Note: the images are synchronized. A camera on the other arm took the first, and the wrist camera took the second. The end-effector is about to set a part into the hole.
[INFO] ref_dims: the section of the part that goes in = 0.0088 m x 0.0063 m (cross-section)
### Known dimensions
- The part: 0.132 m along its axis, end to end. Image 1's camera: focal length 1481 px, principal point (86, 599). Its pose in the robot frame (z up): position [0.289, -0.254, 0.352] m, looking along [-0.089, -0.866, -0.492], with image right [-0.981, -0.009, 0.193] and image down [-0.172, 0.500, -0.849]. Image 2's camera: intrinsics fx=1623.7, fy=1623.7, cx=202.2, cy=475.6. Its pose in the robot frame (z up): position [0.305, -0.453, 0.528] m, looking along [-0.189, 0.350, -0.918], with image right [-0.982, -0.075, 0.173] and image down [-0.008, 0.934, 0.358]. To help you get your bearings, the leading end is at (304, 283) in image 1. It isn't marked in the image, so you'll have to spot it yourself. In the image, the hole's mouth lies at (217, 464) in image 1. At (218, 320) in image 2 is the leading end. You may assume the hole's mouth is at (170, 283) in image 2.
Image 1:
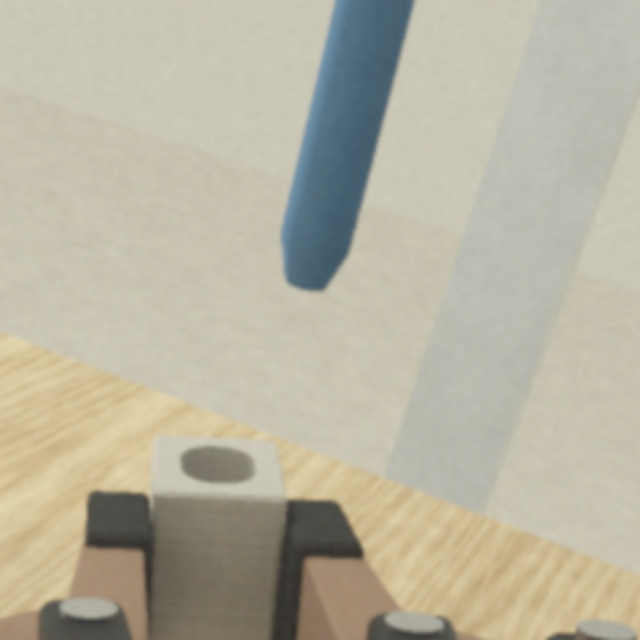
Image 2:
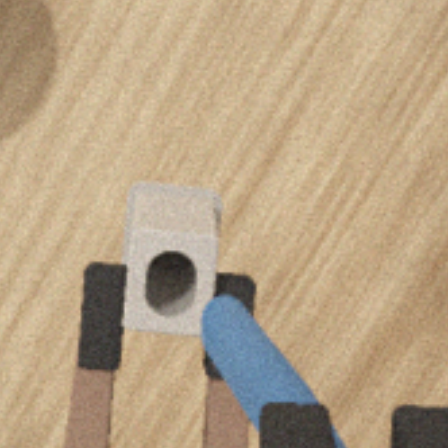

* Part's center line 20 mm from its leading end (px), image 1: (357, 69)
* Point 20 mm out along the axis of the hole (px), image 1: (233, 273)
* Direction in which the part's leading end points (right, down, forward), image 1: [-0.17, 0.87, 0.46]
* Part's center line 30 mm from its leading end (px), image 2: (259, 376)
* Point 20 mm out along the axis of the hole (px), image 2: (170, 313)
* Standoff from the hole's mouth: 19.4 mm
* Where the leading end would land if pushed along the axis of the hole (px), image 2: (215, 291)
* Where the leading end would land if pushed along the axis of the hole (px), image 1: (285, 469)
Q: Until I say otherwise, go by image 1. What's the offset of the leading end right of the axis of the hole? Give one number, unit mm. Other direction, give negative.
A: 6.9
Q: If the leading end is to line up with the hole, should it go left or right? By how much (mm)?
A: Left, 6.9 mm
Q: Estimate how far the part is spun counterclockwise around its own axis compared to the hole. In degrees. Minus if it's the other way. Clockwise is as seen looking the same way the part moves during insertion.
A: 5
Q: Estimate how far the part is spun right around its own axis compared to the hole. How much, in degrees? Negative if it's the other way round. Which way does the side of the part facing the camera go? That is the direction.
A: 5
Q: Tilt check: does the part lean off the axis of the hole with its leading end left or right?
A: Left
